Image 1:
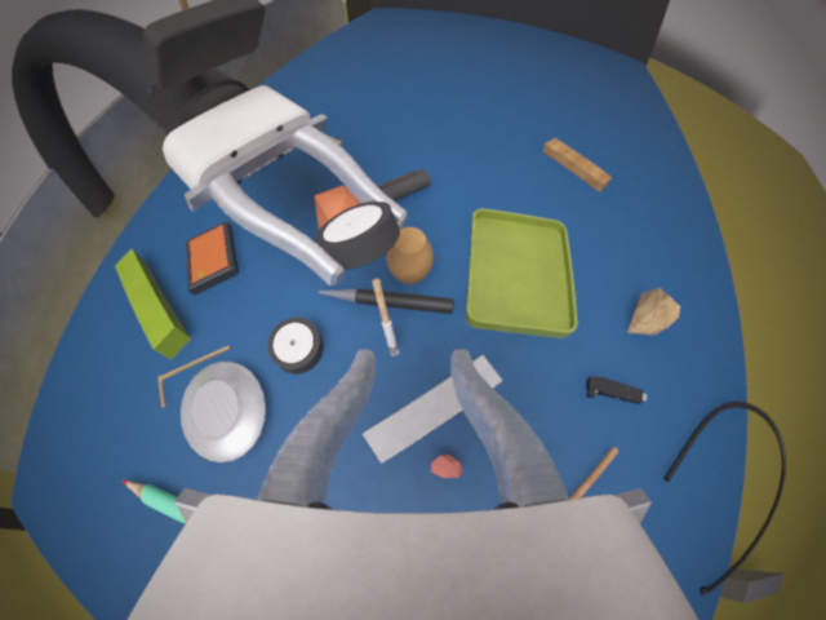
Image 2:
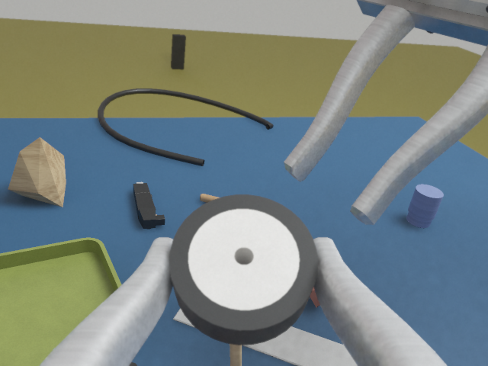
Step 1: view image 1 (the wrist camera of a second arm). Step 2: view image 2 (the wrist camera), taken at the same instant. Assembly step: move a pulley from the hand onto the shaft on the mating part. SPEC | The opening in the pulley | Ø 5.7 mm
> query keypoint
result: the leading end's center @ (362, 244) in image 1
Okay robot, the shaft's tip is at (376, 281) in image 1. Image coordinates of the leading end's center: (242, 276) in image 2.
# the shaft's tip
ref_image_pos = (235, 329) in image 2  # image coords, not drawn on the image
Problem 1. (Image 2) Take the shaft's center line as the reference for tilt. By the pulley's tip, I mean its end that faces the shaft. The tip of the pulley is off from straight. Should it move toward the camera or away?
toward
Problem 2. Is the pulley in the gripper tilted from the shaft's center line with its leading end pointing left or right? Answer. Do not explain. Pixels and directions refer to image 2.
left
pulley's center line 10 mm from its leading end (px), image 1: (355, 229)
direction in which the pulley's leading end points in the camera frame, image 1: [0.31, 0.69, 0.65]
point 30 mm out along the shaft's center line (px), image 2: (234, 276)
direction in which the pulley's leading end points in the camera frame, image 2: [-0.04, 0.58, 0.82]
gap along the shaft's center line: 30.5 mm
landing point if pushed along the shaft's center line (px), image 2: (242, 329)
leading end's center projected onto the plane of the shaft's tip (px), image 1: (373, 284)
